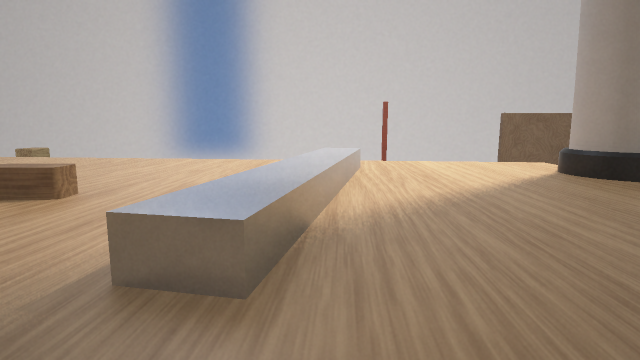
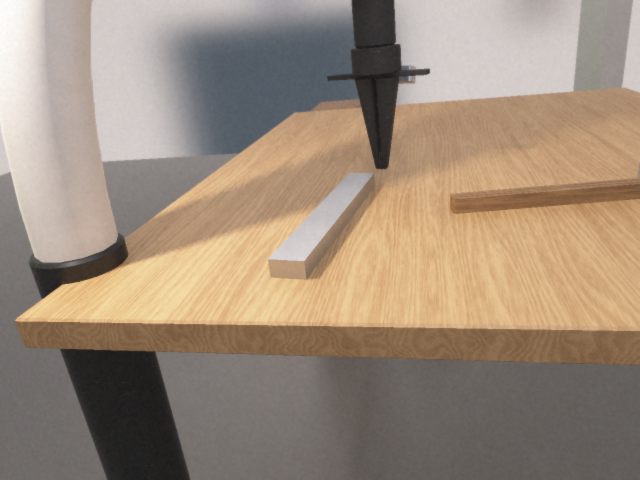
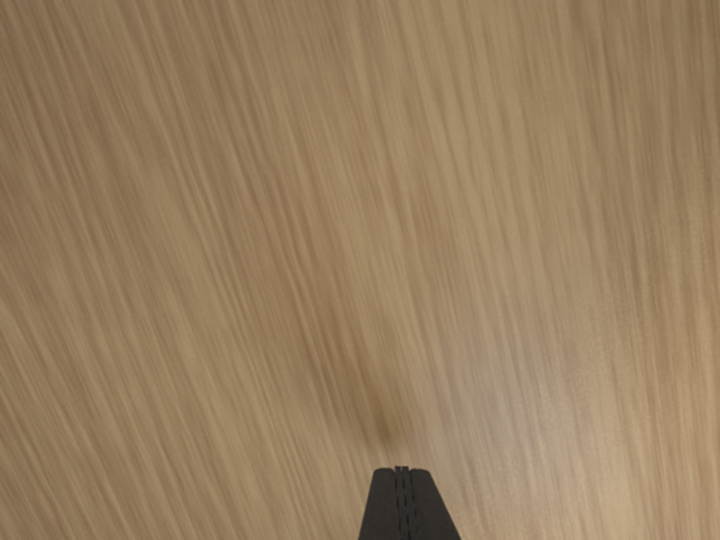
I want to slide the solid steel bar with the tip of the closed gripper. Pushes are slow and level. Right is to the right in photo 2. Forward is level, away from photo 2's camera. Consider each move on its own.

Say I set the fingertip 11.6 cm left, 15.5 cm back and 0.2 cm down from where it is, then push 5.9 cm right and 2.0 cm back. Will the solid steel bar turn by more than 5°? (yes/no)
yes

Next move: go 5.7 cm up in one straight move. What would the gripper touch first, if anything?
Nothing

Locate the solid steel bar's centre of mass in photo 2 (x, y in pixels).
(332, 215)
